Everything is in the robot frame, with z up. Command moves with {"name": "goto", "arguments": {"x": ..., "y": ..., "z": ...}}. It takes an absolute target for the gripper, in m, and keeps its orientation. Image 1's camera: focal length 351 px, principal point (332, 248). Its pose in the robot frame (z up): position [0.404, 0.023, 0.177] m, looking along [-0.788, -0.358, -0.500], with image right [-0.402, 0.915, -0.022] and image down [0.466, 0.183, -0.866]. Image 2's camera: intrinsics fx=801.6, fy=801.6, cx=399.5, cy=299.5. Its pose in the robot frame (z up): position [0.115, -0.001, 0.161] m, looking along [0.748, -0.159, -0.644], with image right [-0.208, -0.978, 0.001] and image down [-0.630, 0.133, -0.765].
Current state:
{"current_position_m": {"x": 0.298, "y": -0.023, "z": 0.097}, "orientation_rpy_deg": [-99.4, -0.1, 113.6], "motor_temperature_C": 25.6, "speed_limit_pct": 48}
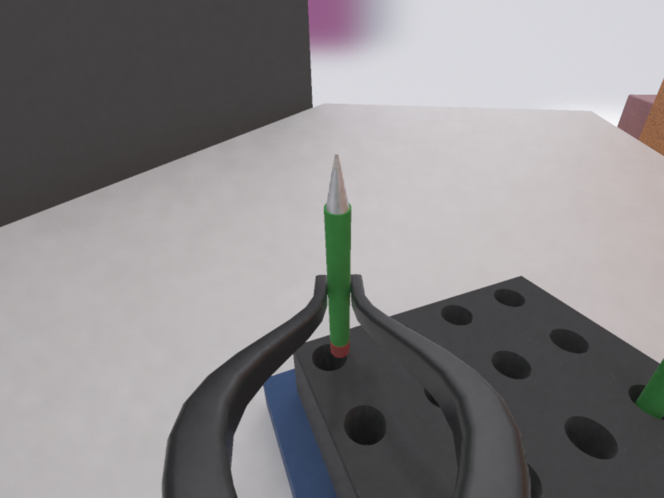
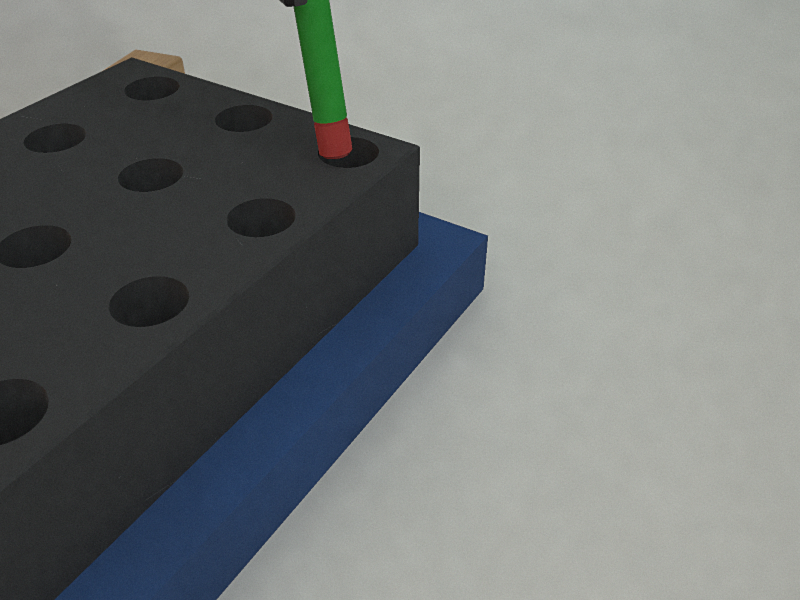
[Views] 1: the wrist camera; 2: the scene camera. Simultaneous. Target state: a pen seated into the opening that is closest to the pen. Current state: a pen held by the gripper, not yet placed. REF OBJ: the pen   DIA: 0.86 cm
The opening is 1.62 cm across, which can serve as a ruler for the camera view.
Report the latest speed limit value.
48%
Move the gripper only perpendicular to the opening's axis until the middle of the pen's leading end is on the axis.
{"name": "goto", "arguments": {"x": 0.302, "y": -0.027, "z": 0.097}}
